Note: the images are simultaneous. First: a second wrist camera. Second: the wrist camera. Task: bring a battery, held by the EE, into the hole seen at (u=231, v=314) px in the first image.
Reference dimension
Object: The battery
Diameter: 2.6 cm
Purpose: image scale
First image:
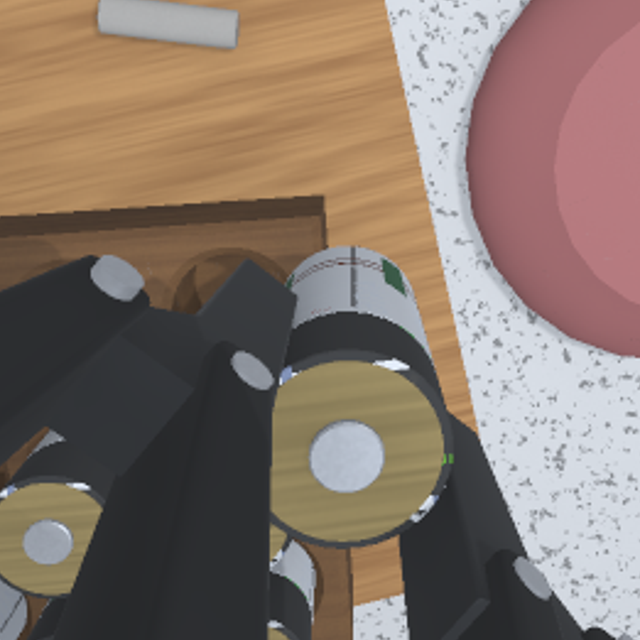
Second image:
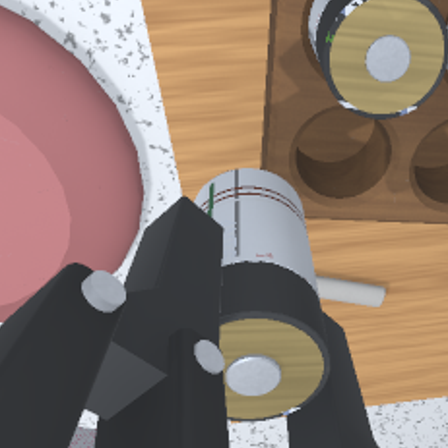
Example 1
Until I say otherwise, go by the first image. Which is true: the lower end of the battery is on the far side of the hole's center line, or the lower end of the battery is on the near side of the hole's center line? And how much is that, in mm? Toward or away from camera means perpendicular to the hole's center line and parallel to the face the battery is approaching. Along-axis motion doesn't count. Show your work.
The first image: tip at (347, 312), hole at (231, 314)
The second image: tip at (248, 217), hole at (345, 159)
Let g be the gap along the axis, d the offset away from the first image's camera, and s the offset to the right in the first image
s ≈ 22.5 mm
In the first image it looks -8.8 mm out along the axis: 0.37 g + 0.91 d - 0.18 s = -8.8
In the second image it looks 4.9 mm out along the axis: 0.45 g - 0.64 d - 0.63 s = 4.9
Solving: g = 22.2 mm, d = -14.2 mm
Answer: near side, 14.2 mm
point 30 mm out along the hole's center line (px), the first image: (204, 372)
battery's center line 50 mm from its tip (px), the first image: (346, 453)
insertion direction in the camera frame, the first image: [-0.07, -0.16, 0.98]
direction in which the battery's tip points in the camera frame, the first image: [-0.07, -0.16, 0.98]
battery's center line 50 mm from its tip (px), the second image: (253, 372)
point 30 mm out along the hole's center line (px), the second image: (365, 216)
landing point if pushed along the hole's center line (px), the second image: (247, 174)
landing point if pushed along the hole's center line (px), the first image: (347, 278)

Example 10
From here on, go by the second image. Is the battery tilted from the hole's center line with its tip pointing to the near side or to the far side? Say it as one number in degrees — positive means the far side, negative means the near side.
0
